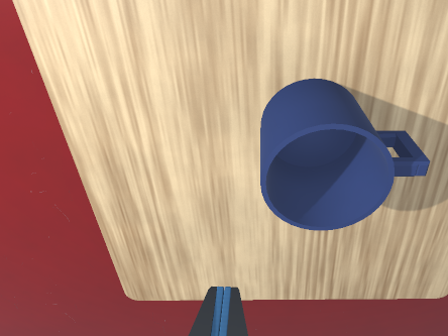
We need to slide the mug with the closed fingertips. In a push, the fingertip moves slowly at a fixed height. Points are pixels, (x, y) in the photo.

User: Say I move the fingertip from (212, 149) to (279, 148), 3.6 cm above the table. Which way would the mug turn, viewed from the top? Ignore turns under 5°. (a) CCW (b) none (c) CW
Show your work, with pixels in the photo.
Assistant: In the photo, it goes mostly right.
The center of mass is at (323, 145). Projected to the push's height, it's at (324, 149).
The push's line passes through the center of mass.
Pushing right, through the center of mass, slides it with almost no turn.
Answer: b
